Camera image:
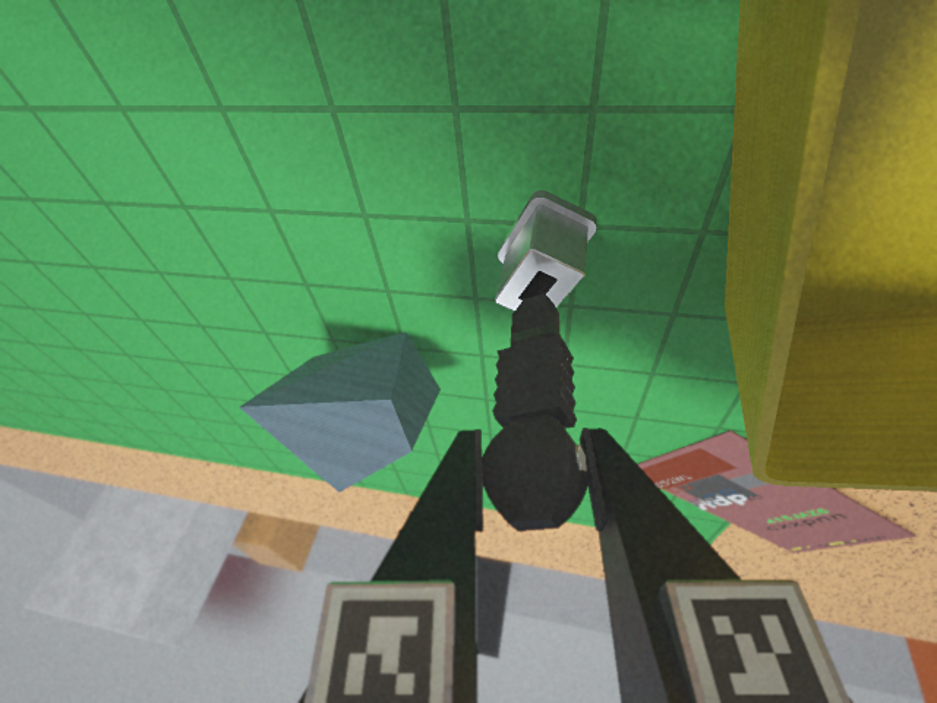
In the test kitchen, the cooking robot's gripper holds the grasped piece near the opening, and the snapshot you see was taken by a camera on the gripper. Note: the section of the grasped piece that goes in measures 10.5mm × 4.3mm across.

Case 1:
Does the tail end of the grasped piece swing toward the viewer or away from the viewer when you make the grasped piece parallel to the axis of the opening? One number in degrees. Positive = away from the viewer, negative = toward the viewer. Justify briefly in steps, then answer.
If it were straight, the grasped piece would be seen about 46° from end-on
It's seen about 45° from end-on
Its tail end leans 46 - 45 = 1° toward the viewer, so its tip points away from the viewer
Answer: +1
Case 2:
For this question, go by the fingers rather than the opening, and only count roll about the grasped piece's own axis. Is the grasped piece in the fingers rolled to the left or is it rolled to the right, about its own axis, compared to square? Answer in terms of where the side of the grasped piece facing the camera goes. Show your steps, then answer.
Across its tip, its midline runs from x=525, y=302 to x=546, y=296
Square in the fingers, that would run from x=524, y=298 to x=546, y=299
So it's rolled about 27° to the left
Answer: Left
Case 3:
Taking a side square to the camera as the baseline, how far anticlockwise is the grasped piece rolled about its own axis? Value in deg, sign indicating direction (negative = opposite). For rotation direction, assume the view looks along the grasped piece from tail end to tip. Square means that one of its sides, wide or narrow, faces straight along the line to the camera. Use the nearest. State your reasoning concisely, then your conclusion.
Across its tip, its midline runs from x=525, y=302 to x=546, y=296
Square to the camera, that would run from x=524, y=299 to x=547, y=299
So it's rolled about 23° anticlockwise
Answer: +23
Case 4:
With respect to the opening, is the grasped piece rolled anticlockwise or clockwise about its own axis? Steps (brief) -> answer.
Across its tip, its midline runs from x=525, y=302 to x=546, y=296
Matched to the opening, that would run from x=530, y=306 to x=541, y=292
So it's rolled about 39° clockwise
Answer: Clockwise
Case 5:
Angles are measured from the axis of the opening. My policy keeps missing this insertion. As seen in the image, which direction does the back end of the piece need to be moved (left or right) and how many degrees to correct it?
Left, 6 degrees
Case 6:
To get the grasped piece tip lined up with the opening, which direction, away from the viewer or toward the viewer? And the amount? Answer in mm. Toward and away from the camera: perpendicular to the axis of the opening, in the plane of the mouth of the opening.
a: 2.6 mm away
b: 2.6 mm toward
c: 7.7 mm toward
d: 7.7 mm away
a
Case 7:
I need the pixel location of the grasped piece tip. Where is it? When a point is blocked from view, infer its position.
x=535, y=299
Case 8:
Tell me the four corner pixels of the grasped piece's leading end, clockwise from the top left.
x=523, y=299, x=544, y=293, x=547, y=299, x=526, y=305
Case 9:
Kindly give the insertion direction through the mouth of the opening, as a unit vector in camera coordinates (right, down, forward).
[0.20, -0.78, 0.59]
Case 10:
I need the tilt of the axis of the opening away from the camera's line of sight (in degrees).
44
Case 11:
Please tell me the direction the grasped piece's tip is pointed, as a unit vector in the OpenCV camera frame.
[0.10, -0.78, 0.62]
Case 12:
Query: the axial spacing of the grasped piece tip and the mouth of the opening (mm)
6.2
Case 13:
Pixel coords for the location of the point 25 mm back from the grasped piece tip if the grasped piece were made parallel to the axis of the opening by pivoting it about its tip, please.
x=522, y=382
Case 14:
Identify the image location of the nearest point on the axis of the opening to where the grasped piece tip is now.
x=534, y=306
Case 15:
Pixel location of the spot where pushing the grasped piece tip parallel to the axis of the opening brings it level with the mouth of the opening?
x=538, y=281
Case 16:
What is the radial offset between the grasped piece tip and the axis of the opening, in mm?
2.6
